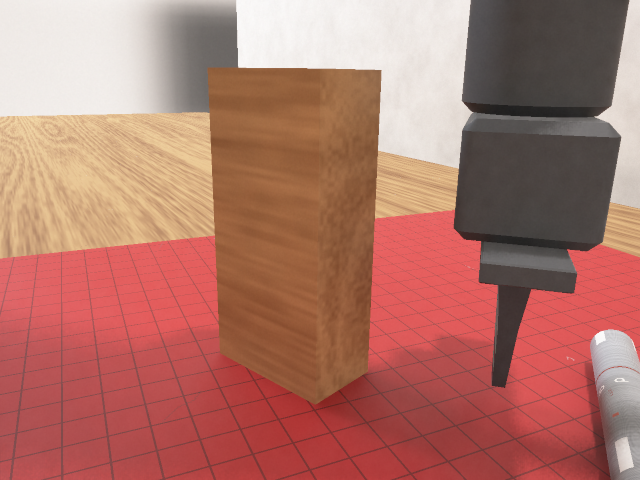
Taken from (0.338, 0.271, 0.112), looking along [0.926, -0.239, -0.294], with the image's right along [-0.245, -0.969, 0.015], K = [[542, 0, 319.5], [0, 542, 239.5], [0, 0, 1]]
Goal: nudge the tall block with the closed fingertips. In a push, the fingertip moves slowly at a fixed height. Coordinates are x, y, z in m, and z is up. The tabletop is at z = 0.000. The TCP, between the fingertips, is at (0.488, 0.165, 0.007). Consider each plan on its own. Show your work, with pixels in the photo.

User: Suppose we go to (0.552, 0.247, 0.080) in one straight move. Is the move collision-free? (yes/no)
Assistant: Path of the gripper's tip: (497, 381) to (244, 159)
Height above the table: 0.007 m to 0.080 m
After 0.036 m, the body of the gripper hits the tall block at (381, 69).
Answer: no

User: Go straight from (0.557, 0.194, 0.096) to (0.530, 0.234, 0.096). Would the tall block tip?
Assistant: Center of mass: (291, 227)
Path: (370, 115) to (289, 121)
The push is 0.096 m up, and the edge of the base is 0.015 m past the center of mass.
Tipping takes table friction over about 0.2, and most tables have more.
Answer: Yes.
